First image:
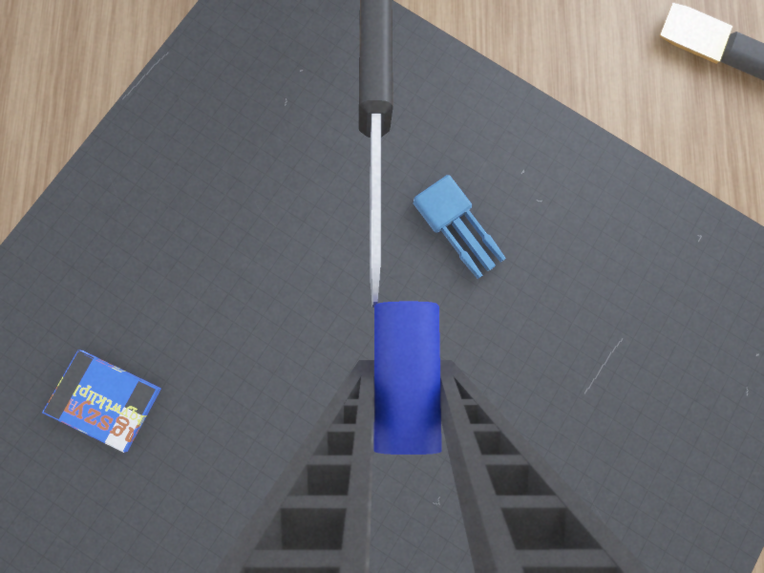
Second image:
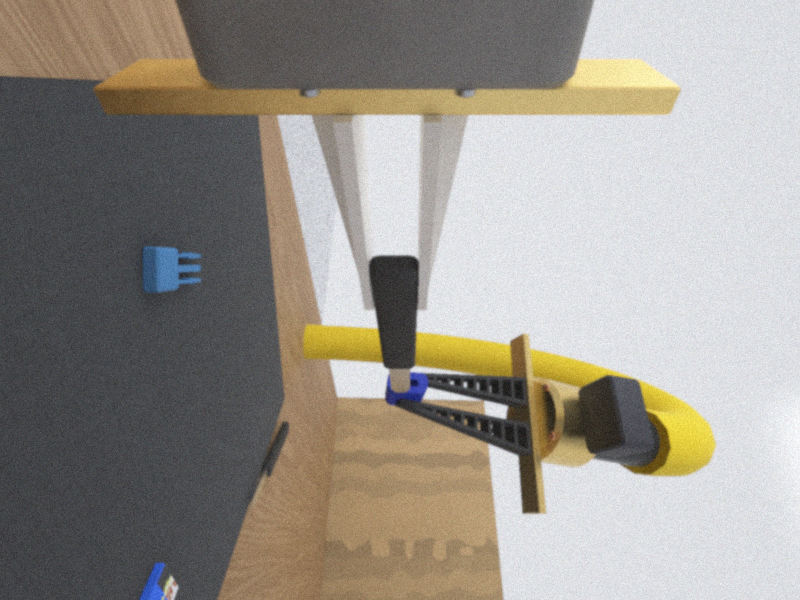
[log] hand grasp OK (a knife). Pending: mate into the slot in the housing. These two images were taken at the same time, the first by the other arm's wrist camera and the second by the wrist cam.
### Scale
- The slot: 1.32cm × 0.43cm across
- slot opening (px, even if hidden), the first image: [404, 308]
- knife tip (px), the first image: [374, 304]
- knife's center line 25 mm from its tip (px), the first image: [375, 204]
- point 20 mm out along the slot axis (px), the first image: [403, 222]
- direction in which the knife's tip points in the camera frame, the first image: [0.00, 0.97, -0.26]
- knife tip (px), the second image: [400, 391]
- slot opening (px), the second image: [407, 382]
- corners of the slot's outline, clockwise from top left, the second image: [397, 378], [418, 379], [418, 386], [396, 384]
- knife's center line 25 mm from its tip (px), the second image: [400, 377]
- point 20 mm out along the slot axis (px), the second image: [410, 370]
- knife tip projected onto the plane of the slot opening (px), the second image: [400, 392]
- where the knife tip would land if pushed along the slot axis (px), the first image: [374, 310]
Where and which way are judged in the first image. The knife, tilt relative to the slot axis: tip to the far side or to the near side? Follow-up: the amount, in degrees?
6° to the near side
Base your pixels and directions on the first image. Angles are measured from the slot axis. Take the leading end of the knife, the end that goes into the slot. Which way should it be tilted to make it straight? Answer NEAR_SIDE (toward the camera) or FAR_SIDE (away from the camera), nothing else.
FAR_SIDE
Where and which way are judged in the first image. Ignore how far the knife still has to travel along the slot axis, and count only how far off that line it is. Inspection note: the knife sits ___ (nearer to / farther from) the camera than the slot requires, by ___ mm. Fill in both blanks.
Farther from, 3.7 mm
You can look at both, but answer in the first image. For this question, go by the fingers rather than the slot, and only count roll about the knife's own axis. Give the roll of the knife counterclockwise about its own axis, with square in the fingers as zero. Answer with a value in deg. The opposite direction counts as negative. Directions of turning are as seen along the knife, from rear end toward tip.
0
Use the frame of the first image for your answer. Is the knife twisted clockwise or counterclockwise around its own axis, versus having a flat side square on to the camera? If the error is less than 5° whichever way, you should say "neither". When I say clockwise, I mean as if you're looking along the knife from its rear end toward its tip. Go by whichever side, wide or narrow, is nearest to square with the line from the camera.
neither
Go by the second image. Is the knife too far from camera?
No
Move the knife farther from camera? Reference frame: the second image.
Yes
